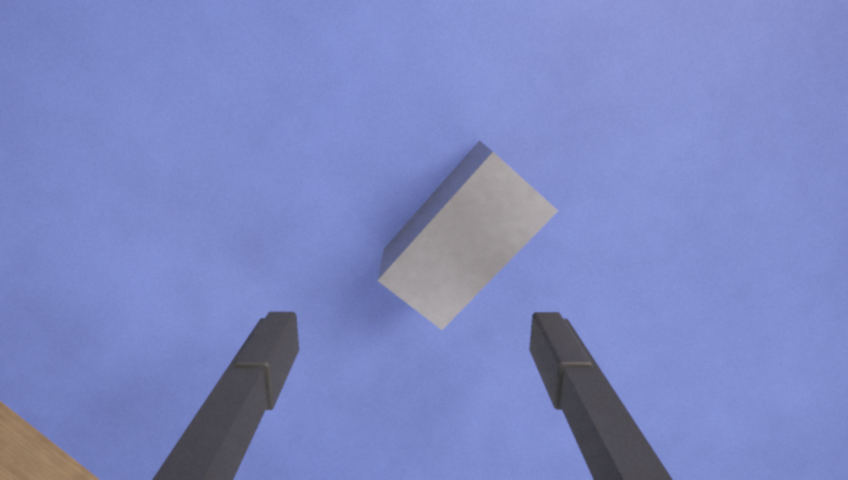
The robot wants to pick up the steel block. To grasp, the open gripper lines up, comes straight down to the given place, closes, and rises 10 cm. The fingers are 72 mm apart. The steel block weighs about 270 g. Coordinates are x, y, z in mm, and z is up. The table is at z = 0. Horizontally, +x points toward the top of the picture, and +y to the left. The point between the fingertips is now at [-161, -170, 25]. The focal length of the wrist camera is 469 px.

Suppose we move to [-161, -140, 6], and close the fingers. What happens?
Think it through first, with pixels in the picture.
Open fingertips: [225, 305] and [433, 305]
Their height above the table: 6 mm
Way in: a finger hits the steel block at [453, 317].
Answer: A finger hits the steel block on the way in.
